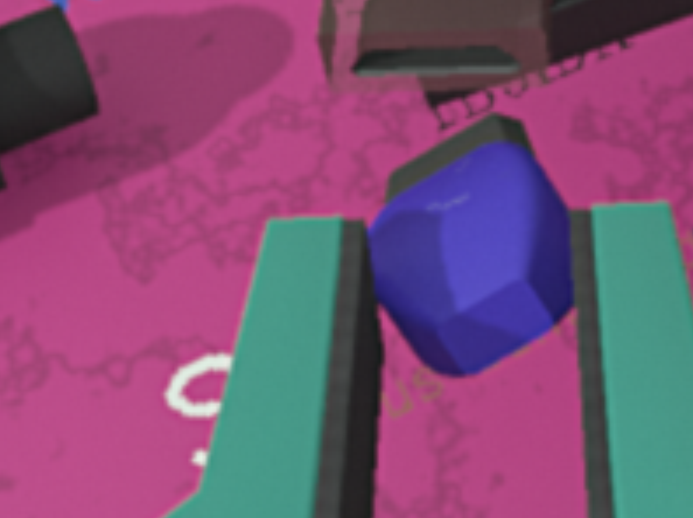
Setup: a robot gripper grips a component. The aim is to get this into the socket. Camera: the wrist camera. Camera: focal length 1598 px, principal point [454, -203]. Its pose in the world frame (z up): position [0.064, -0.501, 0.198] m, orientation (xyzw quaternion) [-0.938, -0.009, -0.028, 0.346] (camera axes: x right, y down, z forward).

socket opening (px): [434, 61]
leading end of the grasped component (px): [447, 150]
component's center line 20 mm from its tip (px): [475, 254]
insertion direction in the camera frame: [0.05, -0.67, 0.74]
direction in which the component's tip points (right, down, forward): [-0.13, -0.26, 0.96]
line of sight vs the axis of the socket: 52°
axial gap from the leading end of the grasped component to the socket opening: 10 mm
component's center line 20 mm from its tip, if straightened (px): [435, 330]
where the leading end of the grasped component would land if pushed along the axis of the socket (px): [452, 70]
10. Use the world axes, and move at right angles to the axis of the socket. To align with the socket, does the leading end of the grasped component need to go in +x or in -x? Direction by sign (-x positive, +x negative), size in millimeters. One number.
2
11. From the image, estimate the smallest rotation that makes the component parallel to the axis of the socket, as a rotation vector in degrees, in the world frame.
[28, -3, -9]
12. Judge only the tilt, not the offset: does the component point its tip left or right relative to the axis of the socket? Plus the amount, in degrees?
9° left
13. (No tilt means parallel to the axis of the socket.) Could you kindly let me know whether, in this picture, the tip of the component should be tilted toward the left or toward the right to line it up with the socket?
The tip should be tilted toward the right.
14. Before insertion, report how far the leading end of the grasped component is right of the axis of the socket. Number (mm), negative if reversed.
2
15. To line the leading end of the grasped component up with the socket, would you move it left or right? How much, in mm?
2 mm left
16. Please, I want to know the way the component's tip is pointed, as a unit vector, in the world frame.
[-0.10, 0.82, -0.57]
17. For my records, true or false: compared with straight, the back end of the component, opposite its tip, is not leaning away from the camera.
True
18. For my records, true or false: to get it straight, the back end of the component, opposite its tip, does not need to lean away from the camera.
False
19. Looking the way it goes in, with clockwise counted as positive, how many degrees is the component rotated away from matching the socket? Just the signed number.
-23
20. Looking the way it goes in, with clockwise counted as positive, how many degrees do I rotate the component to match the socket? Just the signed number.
+23
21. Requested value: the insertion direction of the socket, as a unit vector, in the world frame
[0.06, 0.99, -0.12]
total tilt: 29°
